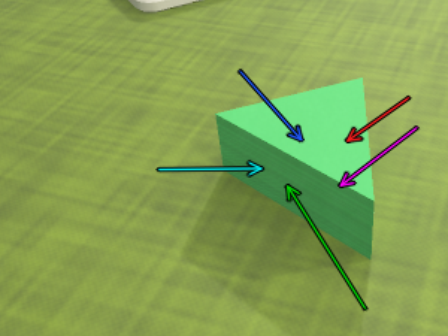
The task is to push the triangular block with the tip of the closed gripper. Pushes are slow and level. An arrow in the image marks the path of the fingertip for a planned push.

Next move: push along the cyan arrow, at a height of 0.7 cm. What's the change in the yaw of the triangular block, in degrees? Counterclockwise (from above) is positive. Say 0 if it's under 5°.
-11
